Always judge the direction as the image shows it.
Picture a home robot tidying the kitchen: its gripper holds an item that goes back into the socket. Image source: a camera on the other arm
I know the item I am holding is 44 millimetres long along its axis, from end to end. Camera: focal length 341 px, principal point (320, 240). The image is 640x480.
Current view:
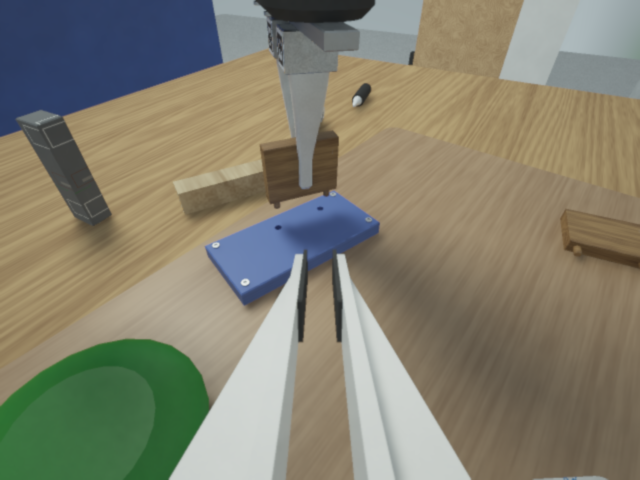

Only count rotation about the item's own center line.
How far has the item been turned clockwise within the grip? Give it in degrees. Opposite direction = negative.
-7.0
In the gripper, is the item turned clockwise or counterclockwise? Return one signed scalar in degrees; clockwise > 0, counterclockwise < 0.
-7.0
